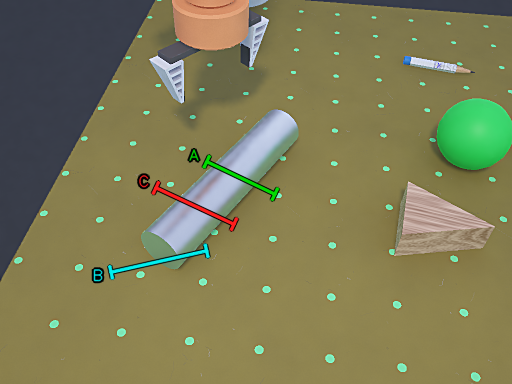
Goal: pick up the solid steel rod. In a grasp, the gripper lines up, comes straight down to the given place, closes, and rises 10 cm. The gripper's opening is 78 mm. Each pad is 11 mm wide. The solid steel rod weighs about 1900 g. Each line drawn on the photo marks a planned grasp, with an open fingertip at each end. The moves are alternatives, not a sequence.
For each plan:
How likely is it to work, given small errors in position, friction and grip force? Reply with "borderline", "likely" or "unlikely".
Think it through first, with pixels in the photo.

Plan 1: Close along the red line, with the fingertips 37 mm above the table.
Open fingertips: [155, 187] and [233, 224]
Way in: clear.
The fingers overlap it by 3 mm from their tips.
They meet a corner or a slope.
That's too steep for friction to hold.
Answer: unlikely

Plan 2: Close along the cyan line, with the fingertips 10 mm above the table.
Open fingertips: [111, 272] and [206, 250]
Way in: clear.
The fingers overlap it by 30 mm from their tips.
They meet a corner or a slope.
That's too steep for friction to hold.
Answer: unlikely
